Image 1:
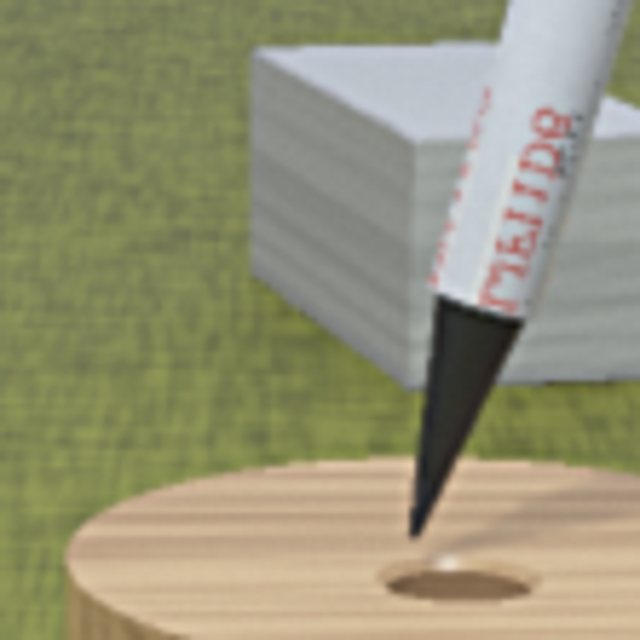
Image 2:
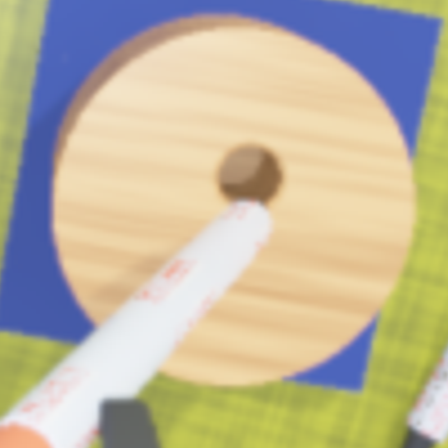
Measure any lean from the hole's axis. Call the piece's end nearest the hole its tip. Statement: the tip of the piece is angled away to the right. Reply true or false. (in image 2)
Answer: true
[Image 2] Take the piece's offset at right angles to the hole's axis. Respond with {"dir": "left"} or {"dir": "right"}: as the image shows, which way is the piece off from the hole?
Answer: {"dir": "right"}
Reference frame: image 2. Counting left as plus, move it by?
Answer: 2.1 mm
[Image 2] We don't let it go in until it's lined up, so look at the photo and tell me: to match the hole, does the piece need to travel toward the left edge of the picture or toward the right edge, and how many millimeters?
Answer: Toward the left edge, 2.1 mm
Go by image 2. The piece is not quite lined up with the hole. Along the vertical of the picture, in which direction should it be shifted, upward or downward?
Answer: Upward
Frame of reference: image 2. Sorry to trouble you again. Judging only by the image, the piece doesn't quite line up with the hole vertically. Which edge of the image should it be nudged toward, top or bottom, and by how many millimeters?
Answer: Top, 4.1 mm
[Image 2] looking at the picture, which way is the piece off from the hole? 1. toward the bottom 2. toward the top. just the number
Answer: 1
